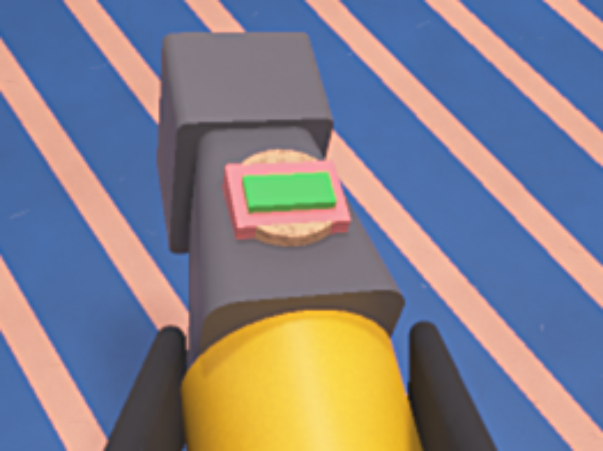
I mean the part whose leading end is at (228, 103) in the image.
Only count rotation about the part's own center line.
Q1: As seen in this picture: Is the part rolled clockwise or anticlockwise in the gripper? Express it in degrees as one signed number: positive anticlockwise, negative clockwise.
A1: -9
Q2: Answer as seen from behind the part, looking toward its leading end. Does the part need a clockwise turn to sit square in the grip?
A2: No
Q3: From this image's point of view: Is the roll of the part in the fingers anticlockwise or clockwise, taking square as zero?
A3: Clockwise
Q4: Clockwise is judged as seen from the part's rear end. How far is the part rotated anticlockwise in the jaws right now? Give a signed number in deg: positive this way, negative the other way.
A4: -9
